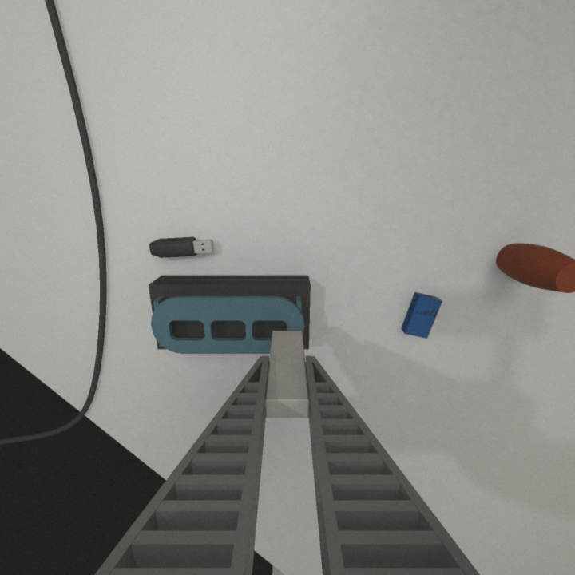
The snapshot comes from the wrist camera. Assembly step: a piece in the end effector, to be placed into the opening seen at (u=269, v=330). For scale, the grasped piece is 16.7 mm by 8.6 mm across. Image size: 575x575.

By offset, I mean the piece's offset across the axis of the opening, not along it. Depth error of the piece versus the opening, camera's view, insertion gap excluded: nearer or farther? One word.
nearer

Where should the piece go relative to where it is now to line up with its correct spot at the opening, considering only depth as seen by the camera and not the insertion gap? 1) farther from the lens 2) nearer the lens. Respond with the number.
1

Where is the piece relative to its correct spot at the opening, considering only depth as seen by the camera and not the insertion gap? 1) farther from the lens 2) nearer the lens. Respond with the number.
2

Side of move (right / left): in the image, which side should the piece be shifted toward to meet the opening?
Left
